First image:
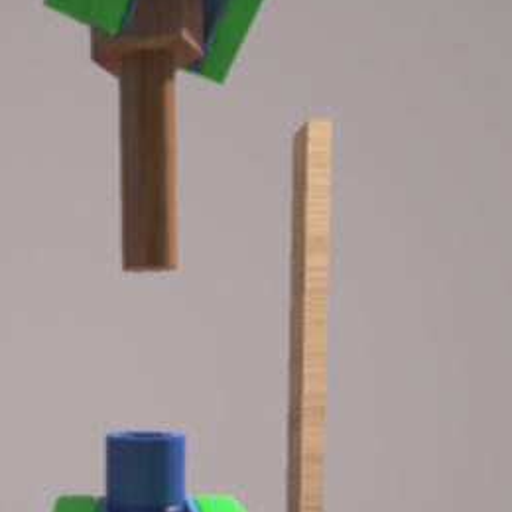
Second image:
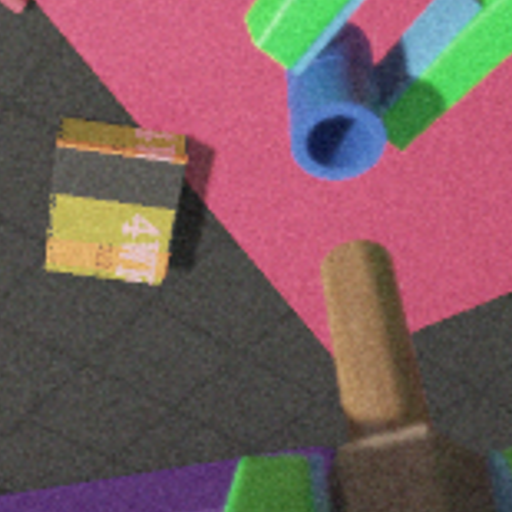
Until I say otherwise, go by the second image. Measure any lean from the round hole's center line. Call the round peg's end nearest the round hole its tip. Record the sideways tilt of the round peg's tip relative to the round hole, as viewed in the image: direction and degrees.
Left, 3°
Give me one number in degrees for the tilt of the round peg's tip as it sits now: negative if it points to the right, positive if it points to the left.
+3°
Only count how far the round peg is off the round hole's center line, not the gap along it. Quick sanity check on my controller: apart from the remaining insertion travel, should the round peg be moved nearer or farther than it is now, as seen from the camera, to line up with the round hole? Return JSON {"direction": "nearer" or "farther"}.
{"direction": "farther"}
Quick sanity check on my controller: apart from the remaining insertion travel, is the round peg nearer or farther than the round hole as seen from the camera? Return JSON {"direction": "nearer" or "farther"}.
{"direction": "nearer"}
